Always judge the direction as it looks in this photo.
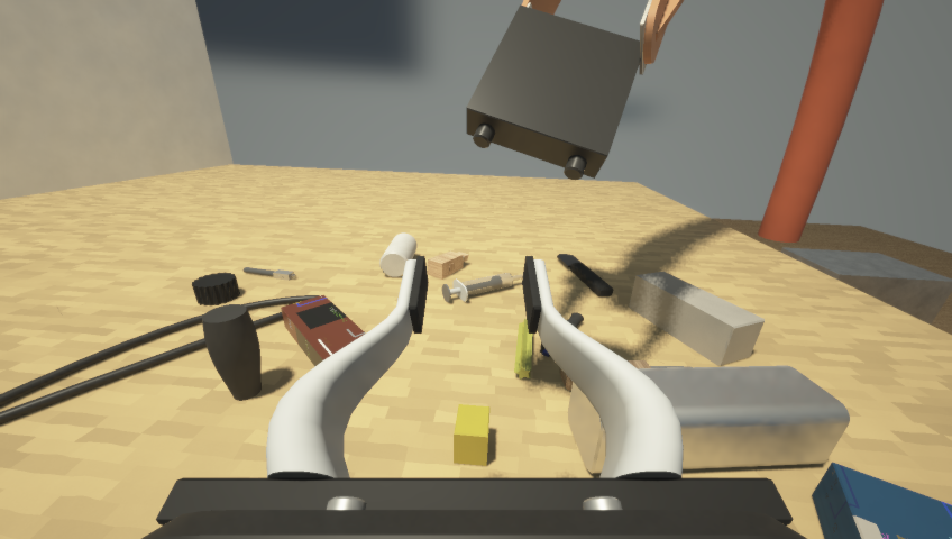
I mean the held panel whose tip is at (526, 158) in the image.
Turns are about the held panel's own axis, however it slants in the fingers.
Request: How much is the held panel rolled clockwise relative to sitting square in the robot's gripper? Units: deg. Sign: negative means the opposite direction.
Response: 25
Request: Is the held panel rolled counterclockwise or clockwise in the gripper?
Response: Clockwise
